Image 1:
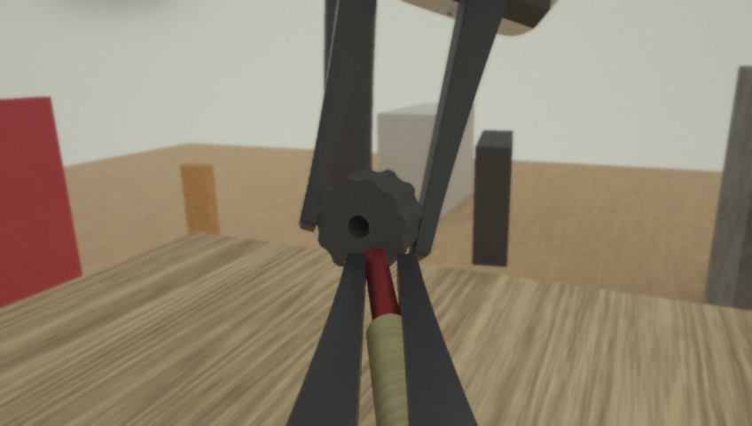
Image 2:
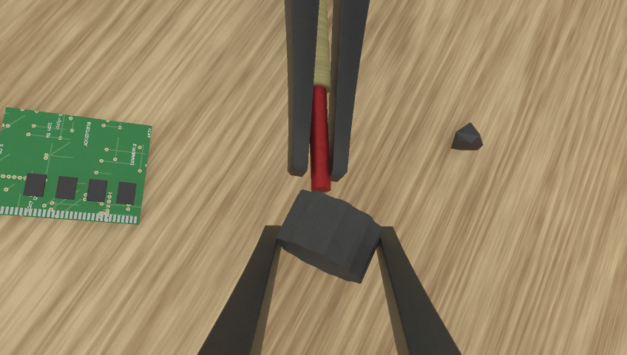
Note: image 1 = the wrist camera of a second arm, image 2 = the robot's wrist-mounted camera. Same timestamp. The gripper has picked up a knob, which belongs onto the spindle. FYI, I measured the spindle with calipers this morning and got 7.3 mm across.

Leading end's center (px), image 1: (358, 227)
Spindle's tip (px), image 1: (375, 257)
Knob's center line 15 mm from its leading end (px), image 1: (376, 215)
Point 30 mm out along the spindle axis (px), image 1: (368, 221)
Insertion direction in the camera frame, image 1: [0.08, 0.36, -0.93]
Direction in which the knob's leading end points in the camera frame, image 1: [-0.38, 0.23, -0.90]
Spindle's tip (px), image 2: (321, 190)
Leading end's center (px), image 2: (340, 213)
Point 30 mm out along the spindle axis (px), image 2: (324, 273)
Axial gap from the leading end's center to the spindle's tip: 10.2 mm
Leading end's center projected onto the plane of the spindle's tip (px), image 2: (338, 185)
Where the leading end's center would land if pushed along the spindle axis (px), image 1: (360, 239)

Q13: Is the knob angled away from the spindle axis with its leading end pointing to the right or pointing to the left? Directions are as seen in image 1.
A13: Left

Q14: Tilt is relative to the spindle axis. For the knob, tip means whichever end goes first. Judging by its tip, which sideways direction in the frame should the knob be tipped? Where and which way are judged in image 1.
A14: Right

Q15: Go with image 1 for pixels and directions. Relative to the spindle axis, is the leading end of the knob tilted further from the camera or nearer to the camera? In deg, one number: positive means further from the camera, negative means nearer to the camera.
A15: -11

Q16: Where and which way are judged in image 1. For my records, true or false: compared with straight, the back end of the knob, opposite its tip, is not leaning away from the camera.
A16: False

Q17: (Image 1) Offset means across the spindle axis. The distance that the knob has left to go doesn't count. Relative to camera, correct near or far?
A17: Far

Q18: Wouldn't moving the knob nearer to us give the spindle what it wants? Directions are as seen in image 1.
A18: No

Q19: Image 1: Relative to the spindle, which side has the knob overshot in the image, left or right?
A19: Left

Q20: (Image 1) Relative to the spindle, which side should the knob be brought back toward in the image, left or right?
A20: Right

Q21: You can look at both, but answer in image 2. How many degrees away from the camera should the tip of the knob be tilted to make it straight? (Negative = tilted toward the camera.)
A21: -3°
